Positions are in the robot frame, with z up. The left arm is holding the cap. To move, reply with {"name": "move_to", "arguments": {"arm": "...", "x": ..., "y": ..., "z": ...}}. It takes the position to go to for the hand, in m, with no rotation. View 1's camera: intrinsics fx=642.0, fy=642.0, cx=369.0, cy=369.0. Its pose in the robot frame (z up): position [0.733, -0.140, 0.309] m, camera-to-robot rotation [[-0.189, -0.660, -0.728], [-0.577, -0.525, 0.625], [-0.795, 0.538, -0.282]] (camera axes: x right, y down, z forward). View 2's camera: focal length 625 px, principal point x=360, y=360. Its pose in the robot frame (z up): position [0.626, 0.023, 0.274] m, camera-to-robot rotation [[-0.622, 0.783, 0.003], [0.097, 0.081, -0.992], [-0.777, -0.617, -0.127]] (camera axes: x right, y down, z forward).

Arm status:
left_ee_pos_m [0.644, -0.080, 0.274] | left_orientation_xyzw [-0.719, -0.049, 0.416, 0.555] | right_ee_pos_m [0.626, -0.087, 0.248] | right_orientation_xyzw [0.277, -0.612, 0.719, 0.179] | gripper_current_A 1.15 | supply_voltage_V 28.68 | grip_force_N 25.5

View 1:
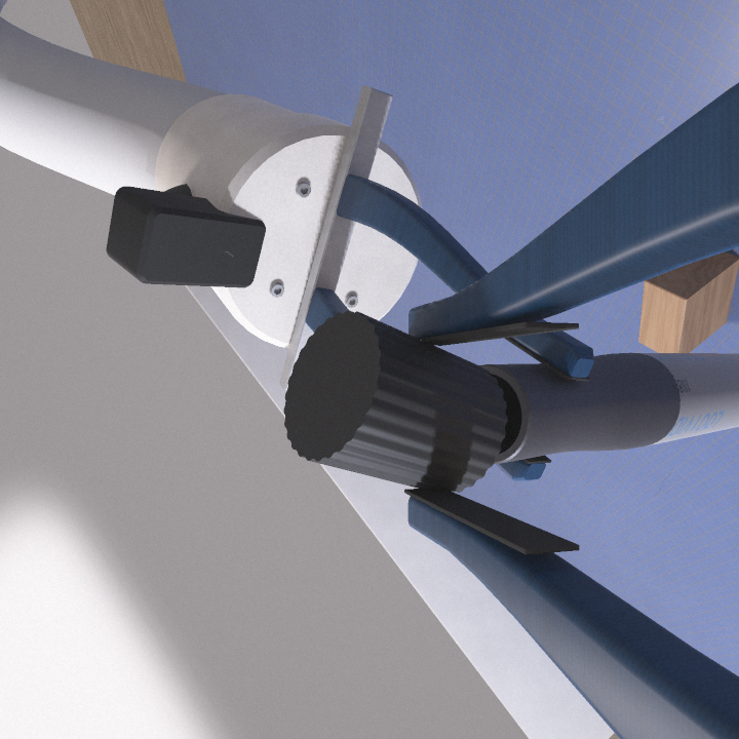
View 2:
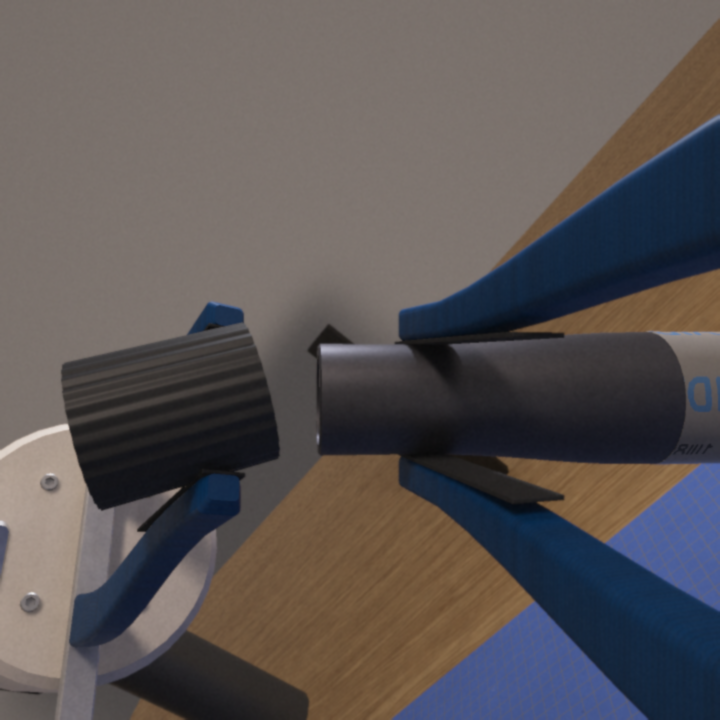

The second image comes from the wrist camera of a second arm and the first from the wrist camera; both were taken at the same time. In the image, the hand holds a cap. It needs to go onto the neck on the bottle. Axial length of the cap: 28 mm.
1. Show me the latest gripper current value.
1.15 A
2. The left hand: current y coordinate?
-0.080 m
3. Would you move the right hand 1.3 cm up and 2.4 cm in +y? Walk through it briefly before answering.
Now at [0.626, -0.087, 0.248]
Move by [0.000, 0.024, 0.013]
x: 0.626 + 0.000 = 0.626
y: -0.087 + 0.024 = -0.063
z: 0.248 + 0.013 = 0.261
So: {"name": "move_to", "arguments": {"arm": "right", "x": 0.626, "y": -0.063, "z": 0.261}}
